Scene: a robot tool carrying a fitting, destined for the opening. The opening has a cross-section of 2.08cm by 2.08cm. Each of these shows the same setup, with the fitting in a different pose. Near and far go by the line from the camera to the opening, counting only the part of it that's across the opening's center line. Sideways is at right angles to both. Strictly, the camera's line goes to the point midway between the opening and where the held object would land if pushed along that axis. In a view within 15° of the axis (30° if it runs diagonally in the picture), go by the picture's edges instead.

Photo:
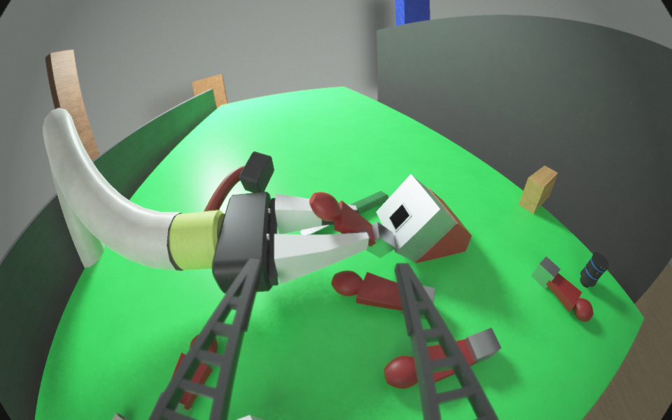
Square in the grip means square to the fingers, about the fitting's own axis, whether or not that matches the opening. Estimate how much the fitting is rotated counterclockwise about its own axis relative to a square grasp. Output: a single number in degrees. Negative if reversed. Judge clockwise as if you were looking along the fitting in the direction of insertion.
-11
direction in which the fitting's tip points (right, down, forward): [0.76, 0.49, 0.42]

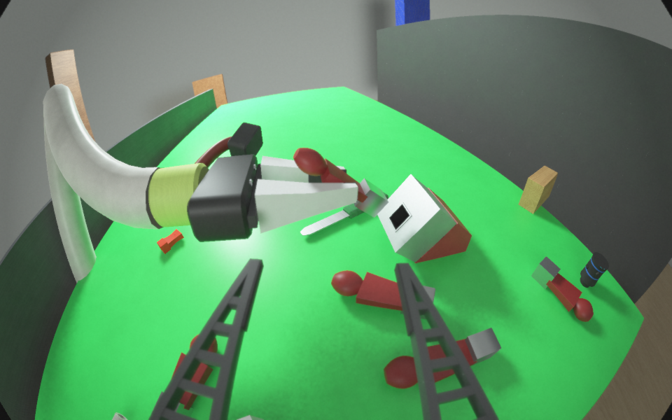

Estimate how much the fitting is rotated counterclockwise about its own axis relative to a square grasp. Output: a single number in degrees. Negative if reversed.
-6

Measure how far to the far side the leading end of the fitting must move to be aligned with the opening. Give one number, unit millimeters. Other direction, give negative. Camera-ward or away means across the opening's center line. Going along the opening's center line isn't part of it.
0
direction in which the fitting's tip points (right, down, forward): [0.79, 0.43, 0.45]
